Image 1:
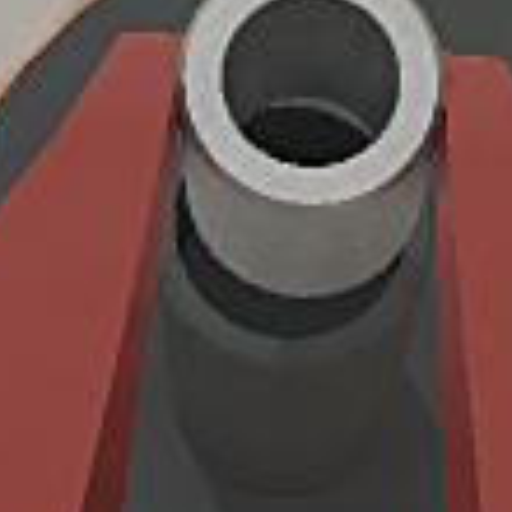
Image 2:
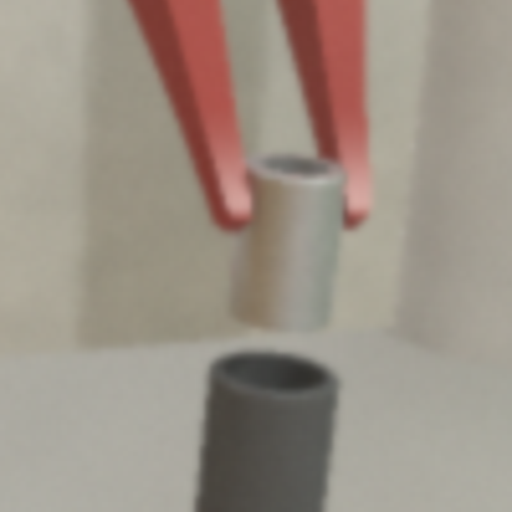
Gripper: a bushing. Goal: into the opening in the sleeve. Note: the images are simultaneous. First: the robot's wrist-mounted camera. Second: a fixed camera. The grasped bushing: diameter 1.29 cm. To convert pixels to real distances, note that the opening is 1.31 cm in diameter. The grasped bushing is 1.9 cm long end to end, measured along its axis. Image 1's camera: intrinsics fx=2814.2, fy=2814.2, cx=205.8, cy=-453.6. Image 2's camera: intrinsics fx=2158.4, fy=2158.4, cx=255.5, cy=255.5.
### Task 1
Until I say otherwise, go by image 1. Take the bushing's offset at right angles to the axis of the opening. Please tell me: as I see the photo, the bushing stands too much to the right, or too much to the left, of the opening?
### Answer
Too much to the right
